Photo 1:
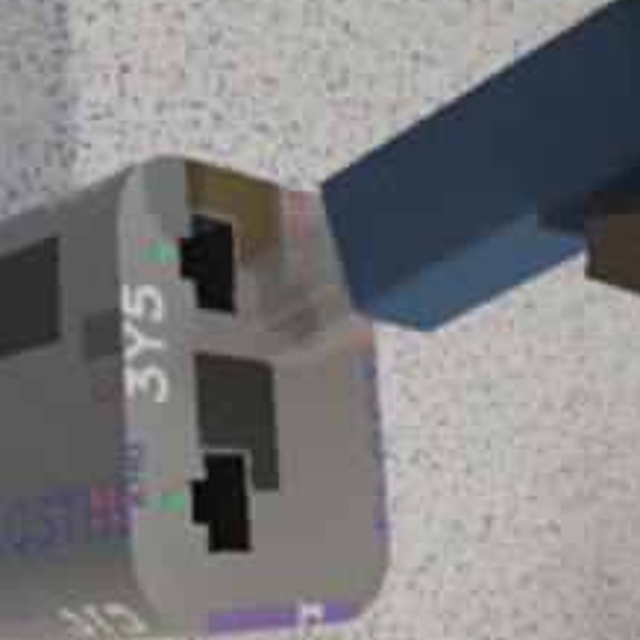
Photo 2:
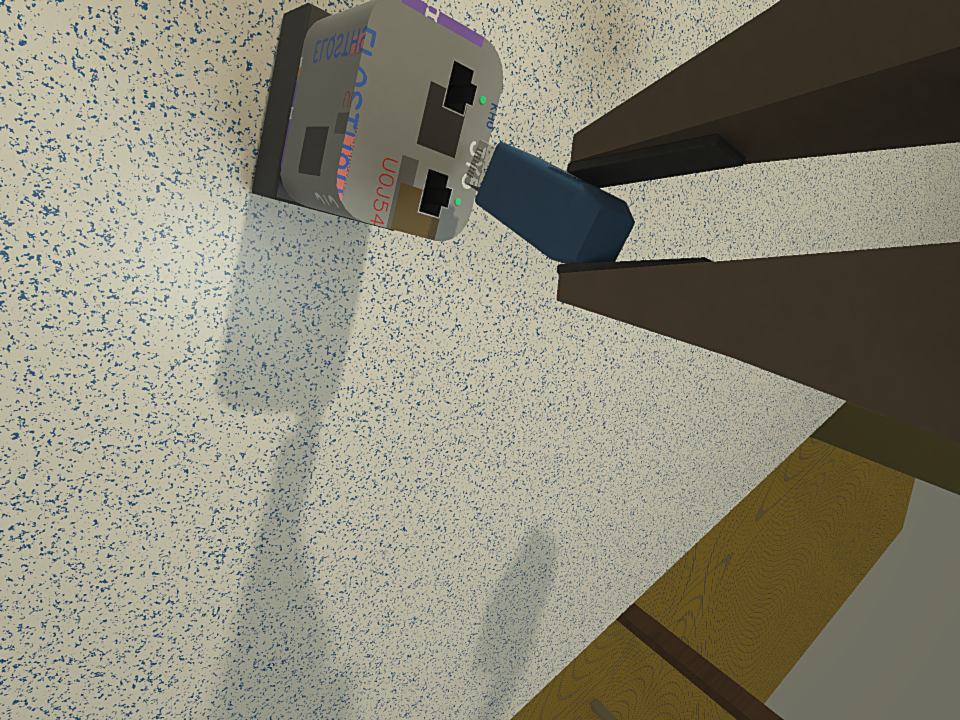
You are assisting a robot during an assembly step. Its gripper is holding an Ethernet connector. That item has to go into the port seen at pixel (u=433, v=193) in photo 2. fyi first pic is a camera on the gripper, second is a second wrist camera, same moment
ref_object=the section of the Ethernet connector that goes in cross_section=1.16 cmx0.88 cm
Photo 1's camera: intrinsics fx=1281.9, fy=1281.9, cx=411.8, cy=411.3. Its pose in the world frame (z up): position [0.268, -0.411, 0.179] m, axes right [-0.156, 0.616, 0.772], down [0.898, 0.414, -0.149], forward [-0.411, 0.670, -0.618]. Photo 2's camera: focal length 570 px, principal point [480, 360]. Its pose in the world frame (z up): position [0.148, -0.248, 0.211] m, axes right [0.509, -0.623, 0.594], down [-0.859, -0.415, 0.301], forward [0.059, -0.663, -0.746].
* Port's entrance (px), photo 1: [214, 264]
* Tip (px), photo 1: [268, 320]
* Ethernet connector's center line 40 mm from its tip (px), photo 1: [572, 147]
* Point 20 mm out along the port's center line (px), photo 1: [335, 224]
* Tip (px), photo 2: [481, 164]
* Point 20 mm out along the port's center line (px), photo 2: [474, 199]
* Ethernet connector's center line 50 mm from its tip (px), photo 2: [585, 228]
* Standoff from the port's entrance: 13 mm
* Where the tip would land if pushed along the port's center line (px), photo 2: [454, 162]
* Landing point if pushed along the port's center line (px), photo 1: [191, 341]

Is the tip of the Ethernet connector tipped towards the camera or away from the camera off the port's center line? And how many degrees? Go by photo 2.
Away, 9 deg

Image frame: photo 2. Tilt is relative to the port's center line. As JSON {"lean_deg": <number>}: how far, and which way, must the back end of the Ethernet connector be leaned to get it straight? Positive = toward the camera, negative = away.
{"lean_deg": -9}

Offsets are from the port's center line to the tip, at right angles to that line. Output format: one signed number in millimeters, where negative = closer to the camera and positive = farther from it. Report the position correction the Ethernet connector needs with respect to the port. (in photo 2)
-6

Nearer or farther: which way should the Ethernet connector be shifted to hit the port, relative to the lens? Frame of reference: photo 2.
Nearer

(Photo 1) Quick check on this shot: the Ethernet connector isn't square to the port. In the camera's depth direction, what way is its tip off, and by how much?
Toward the camera, 11°

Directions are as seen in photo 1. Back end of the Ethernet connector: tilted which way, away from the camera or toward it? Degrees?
Away from the camera, 11°
